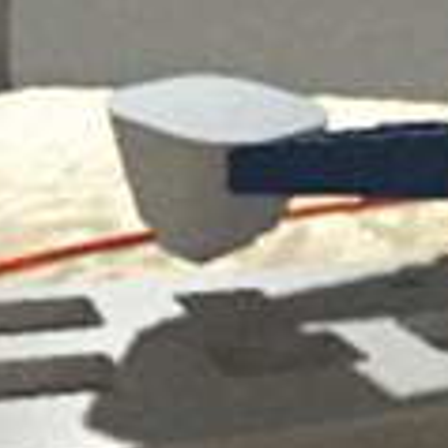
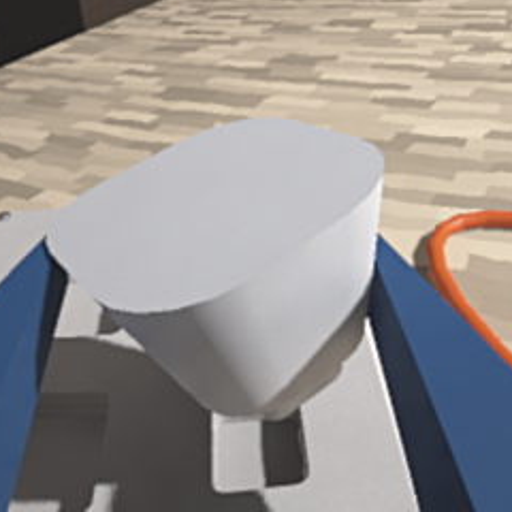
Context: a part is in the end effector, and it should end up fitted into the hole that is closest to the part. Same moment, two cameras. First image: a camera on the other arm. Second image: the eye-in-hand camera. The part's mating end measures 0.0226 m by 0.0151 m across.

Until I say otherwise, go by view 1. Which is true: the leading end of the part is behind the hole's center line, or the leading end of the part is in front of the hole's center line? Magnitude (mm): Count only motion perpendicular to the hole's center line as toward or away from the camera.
behind, 3.1 mm
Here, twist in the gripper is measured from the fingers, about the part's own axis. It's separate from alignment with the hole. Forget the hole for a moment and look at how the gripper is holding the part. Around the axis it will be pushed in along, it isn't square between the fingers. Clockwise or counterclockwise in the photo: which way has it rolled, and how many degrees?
counterclockwise, 31 degrees
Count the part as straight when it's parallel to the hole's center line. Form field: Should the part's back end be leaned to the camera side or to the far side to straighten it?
The back end should be leaned 11° to the far side.
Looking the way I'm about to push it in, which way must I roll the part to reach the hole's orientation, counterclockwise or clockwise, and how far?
Clockwise, 31°.
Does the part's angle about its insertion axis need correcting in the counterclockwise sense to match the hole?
No.
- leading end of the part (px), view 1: [207, 245]
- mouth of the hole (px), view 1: [225, 299]
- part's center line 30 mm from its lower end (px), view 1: [216, 128]
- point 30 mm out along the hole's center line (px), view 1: [227, 179]
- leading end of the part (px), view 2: [273, 370]
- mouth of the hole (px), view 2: [255, 438]
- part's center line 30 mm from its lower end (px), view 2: [217, 228]
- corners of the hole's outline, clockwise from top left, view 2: [211, 400], [294, 391], [306, 480], [211, 490]
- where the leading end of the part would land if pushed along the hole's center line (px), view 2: [279, 422]
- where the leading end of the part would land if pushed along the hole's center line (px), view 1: [206, 295]
